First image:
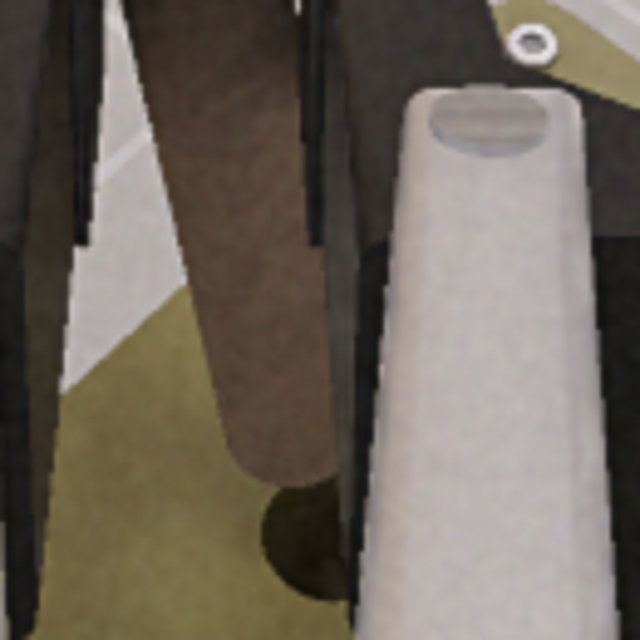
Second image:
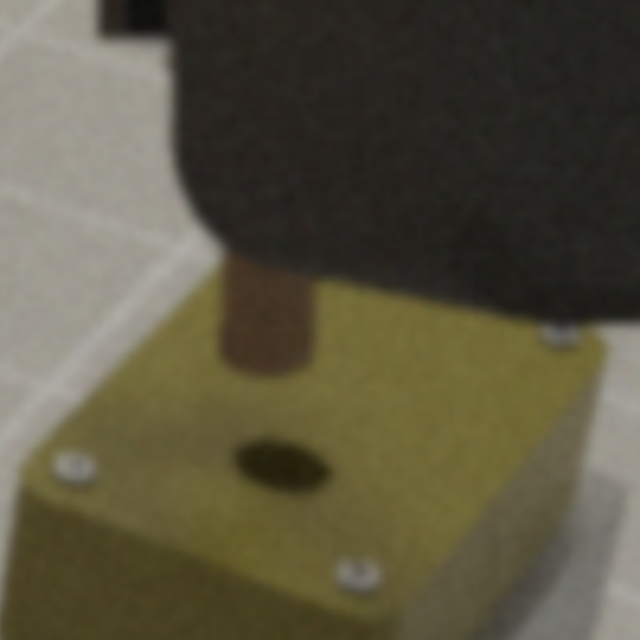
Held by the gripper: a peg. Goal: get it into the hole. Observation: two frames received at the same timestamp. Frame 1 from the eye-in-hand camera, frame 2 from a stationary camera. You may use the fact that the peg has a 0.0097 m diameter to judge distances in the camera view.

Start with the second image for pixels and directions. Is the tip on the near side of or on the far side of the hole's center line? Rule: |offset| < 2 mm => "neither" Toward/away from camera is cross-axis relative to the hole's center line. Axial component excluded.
neither

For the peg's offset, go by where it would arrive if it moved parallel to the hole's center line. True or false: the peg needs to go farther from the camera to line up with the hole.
False

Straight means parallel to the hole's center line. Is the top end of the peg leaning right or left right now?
Left

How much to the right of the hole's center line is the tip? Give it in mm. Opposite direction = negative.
-4

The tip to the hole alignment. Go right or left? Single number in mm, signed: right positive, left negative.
4
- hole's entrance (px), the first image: (331, 534)
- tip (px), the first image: (294, 425)
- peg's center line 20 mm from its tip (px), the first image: (259, 256)
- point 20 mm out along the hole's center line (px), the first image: (342, 404)
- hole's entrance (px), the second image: (282, 466)
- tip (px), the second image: (266, 354)
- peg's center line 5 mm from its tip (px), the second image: (267, 311)
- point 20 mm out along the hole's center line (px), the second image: (315, 299)
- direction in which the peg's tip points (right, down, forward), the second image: [0.04, 0.89, 0.45]
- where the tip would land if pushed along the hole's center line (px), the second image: (247, 454)
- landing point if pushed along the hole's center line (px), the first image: (290, 502)

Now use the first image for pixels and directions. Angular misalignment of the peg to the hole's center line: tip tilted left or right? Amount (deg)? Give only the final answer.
right, 8°

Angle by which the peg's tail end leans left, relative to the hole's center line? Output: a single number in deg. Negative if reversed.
8
